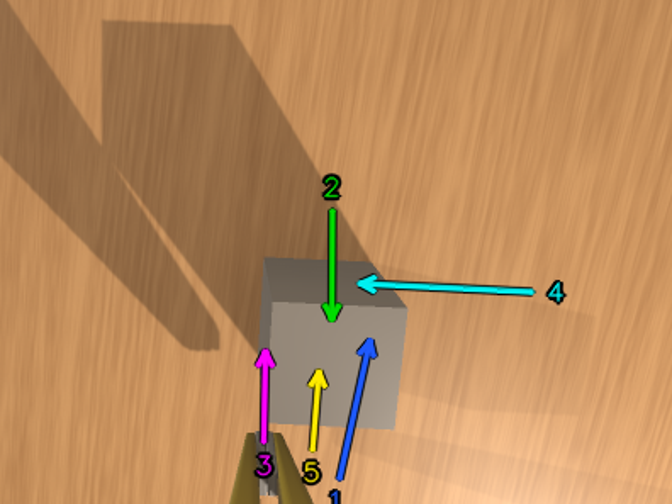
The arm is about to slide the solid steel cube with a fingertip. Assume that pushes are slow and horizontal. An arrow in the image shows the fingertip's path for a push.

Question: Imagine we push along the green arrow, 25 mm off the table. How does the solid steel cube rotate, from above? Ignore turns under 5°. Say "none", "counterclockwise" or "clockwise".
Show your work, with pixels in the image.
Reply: The push goes from (332, 210) to (331, 319).
In the image, it goes mostly down.
The center of mass is at (322, 335). Projected to the push's height, it's at (330, 355).
The push's line passes through the center of mass.
Pushing down, through the center of mass, slides it with almost no turn.
Answer: none
